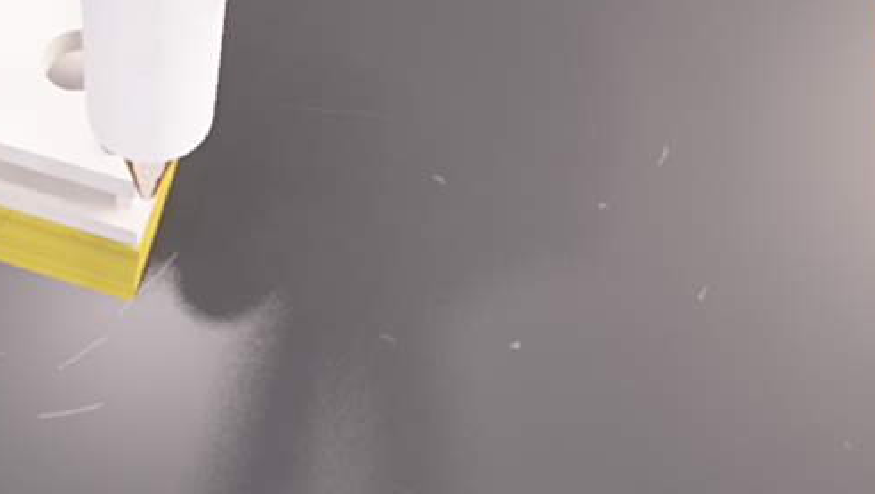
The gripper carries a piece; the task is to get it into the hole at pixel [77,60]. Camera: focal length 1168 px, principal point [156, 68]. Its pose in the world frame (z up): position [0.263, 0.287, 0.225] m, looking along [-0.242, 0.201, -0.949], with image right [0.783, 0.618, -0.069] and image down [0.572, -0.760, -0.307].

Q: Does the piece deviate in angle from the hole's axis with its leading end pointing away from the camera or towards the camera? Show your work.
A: If it were straight, the piece would be seen about 24° from end-on
It's seen about 29° from end-on
Its back end leans 29 - 24 = 5° away from the camera, so its leading end points towards the camera
Final answer: towards

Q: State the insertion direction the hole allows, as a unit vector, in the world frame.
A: [0.08, -0.21, -0.97]

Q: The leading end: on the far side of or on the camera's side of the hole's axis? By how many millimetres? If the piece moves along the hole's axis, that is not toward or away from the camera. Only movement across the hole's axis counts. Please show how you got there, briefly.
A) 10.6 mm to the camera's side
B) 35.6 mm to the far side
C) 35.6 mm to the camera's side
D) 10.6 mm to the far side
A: Leading end at [146, 194], hole at [77, 60]
Gap along the axis ≈ 20.7 mm
Pushed straight in, it lands at [147, 248]
Its miss has a component of 192.8 px towards the camera
Scale that way ≈ 5.42 px/mm
Offset = 192.8 / 5.42 = 35.6 mm
Final answer: C

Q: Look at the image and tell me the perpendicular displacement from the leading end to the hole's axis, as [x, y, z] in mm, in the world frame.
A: [-31.0, 18.6, -6.6]

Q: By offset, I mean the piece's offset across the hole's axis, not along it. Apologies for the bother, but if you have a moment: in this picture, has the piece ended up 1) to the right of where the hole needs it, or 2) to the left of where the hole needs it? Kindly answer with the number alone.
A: 1

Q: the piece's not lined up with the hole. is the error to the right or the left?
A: to the right

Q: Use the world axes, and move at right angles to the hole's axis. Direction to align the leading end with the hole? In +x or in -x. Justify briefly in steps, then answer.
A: Move right ≈ -9.3 mm, along [0.73, 0.68, -0.09]
Move away from the camera ≈ 35.6 mm, along [-0.68, 0.70, -0.21]
x: -9.3 × 0.73 + 35.6 × -0.68 = -31.0 mm
Final answer: -x

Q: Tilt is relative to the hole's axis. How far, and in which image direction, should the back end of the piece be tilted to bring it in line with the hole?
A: 2° to the left

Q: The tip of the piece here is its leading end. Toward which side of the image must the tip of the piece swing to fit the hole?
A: Right
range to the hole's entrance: 20.2 cm
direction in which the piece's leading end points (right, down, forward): [-0.02, 0.58, 0.81]
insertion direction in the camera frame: [0.00, 0.51, 0.86]
